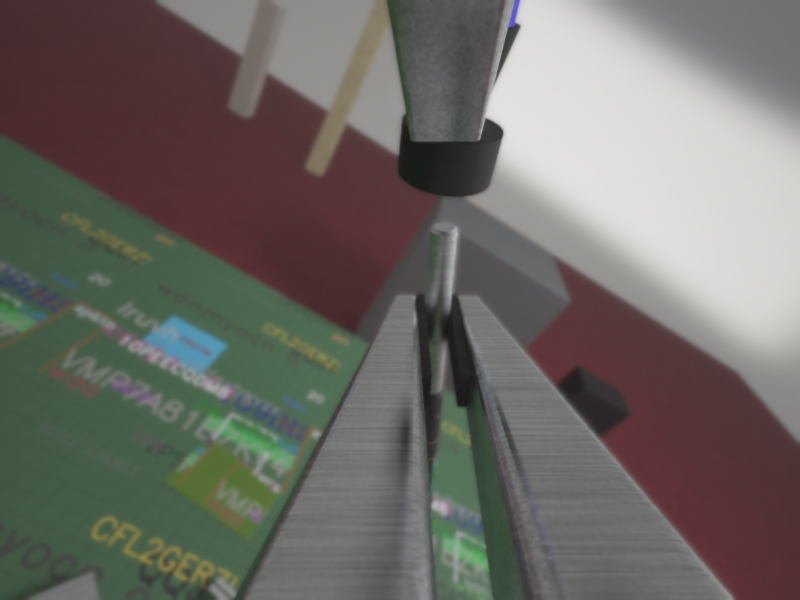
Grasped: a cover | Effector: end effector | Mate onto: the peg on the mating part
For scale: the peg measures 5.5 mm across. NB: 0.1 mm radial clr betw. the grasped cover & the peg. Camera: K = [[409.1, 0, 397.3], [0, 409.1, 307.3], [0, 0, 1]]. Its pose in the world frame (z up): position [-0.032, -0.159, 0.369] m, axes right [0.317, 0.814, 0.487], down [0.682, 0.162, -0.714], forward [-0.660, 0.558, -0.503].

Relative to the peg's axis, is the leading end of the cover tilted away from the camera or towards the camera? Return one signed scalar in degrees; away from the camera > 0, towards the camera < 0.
3.5
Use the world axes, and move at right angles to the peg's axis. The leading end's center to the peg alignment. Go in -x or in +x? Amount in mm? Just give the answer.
-x, 2 mm
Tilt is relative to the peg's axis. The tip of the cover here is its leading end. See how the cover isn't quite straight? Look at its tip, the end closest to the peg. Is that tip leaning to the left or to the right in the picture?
Left
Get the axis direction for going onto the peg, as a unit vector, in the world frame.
[0.13, 0.47, -0.87]
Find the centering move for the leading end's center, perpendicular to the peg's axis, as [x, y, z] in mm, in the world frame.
[-1.6, 1.6, 0.6]
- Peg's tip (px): x=444, y=226
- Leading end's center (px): x=443, y=175
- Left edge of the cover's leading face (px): x=397, y=168
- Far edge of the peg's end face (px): x=444, y=221
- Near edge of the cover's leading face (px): x=441, y=197
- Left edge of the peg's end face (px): x=433, y=225
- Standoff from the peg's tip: 11 mm
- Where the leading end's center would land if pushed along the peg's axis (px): x=439, y=231
